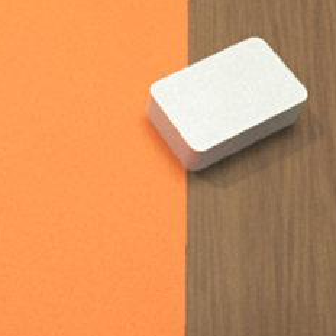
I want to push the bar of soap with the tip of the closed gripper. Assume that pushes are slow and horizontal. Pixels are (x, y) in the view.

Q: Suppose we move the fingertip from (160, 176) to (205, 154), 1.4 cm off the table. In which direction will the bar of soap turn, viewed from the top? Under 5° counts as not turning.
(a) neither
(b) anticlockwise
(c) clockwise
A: b
